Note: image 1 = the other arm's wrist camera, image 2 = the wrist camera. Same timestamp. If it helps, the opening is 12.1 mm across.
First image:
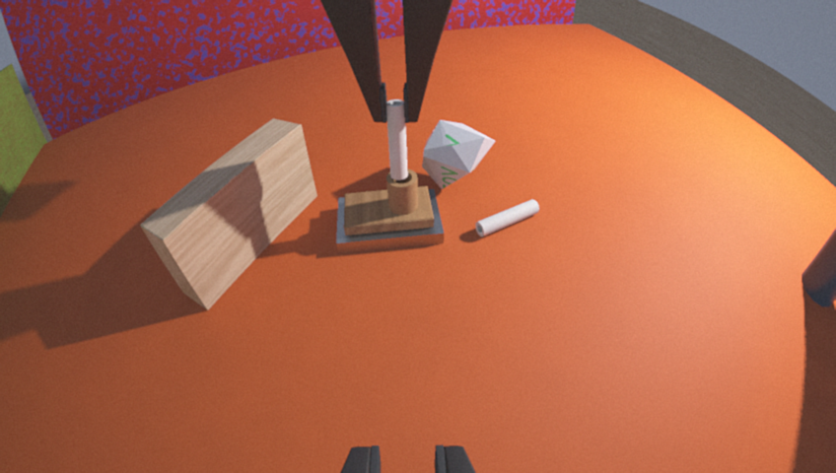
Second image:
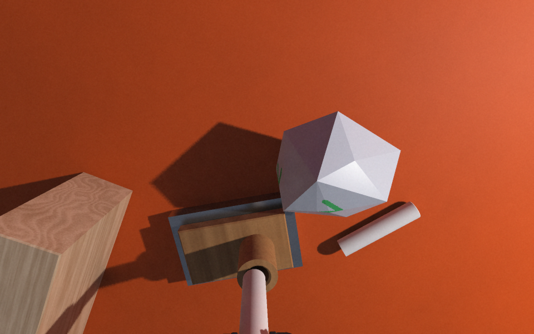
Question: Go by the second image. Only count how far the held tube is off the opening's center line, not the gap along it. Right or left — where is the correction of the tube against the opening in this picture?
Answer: Right
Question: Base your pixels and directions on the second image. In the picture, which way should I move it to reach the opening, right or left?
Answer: right
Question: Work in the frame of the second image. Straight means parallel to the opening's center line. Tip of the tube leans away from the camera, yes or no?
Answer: Yes
